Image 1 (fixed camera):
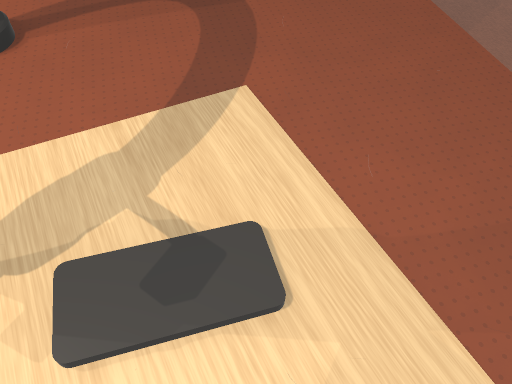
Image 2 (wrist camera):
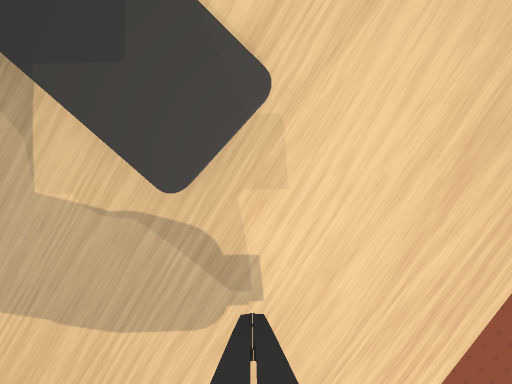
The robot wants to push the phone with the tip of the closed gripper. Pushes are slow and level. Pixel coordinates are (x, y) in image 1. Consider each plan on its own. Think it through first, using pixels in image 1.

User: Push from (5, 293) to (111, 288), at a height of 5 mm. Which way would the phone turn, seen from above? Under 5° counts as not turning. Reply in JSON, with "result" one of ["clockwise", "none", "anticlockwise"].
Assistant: Center of mass: (169, 286)
The line of the push goes through the center of mass.
That leaves almost no lever to turn it.
Answer: {"result": "none"}

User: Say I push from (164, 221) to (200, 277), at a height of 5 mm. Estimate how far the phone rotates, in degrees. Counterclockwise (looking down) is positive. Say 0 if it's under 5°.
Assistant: Center of mass: (169, 286)
Looking along the push, its line passes 20 mm left of the center of mass.
Pushing on the left turns it clockwise.
Answer: -26
